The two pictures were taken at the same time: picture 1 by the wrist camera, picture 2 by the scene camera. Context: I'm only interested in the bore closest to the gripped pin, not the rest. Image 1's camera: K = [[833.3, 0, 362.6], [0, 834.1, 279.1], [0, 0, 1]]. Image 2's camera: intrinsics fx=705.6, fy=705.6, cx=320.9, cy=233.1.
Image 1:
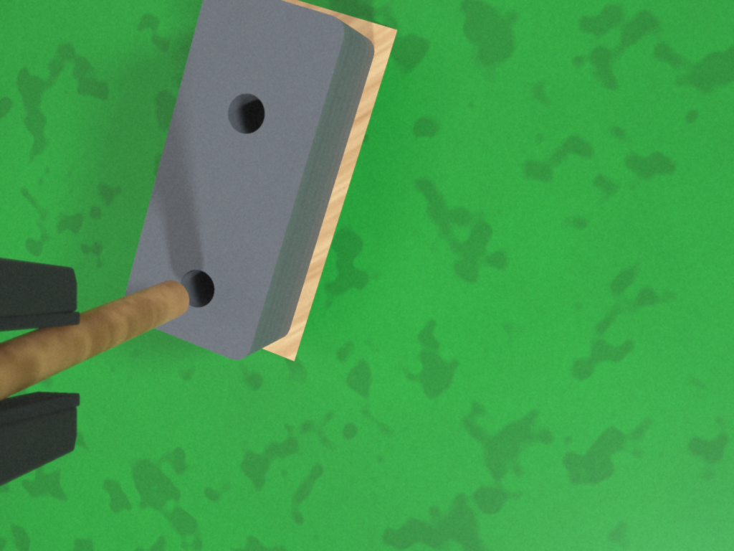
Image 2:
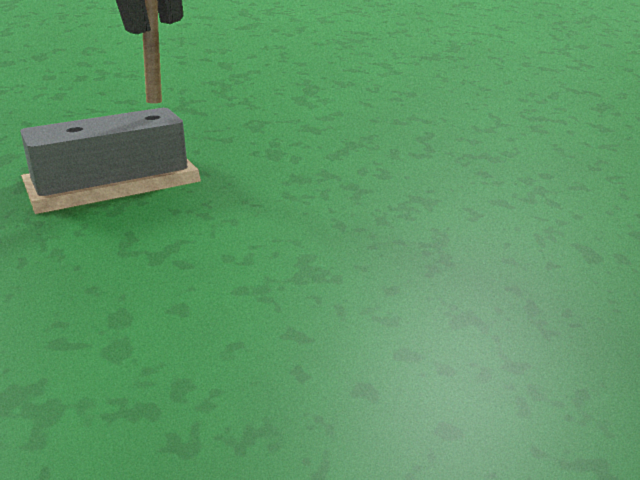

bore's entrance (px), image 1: (197, 288)
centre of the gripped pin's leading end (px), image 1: (172, 298)
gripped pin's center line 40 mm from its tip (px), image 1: (11, 366)
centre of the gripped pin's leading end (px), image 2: (154, 101)
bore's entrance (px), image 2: (152, 117)
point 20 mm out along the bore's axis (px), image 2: (146, 69)
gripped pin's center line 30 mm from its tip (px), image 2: (150, 25)
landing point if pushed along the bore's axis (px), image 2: (156, 117)
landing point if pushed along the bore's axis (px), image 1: (190, 293)
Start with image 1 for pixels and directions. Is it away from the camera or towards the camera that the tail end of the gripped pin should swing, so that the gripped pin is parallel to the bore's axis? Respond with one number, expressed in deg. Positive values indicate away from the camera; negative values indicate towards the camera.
-2.0
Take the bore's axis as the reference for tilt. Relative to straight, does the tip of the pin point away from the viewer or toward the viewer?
toward
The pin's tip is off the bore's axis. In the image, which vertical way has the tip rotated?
Up
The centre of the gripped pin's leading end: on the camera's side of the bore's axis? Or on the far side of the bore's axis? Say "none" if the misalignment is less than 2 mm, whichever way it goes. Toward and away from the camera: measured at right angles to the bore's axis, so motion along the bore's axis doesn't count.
none
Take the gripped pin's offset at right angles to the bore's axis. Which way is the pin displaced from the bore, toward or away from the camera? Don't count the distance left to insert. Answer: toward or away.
away
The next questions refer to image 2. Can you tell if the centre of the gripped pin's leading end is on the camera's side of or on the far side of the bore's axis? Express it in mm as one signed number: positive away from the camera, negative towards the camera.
-0.6
